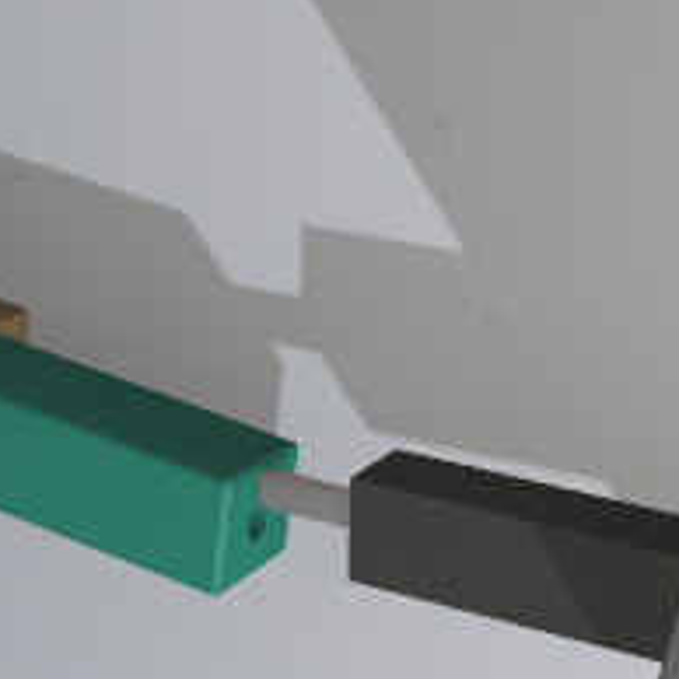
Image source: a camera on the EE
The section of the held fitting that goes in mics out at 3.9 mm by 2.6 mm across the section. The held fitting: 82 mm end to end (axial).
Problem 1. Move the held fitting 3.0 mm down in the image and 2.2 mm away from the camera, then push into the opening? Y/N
No. Swing the held fitting's rear end 5.7 degrees down in the image and 4.6 degrees away from the camera, pivoting on its tip. Then make that move, and slide it straight in.
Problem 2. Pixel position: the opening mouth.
[259, 519]
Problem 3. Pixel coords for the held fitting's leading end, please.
[266, 487]
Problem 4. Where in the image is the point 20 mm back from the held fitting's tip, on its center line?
[451, 533]
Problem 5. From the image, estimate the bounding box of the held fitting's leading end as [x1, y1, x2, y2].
[257, 468, 274, 506]
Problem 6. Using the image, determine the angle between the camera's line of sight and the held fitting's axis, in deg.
58.1
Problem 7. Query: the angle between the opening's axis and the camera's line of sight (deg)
62.7
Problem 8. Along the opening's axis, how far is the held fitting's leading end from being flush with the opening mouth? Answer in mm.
0.4 mm
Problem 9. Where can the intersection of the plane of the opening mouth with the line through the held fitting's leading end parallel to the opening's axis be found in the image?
[262, 486]
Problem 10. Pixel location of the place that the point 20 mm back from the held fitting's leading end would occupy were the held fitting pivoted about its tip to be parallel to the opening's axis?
[449, 556]
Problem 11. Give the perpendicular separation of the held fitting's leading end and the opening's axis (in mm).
3.7
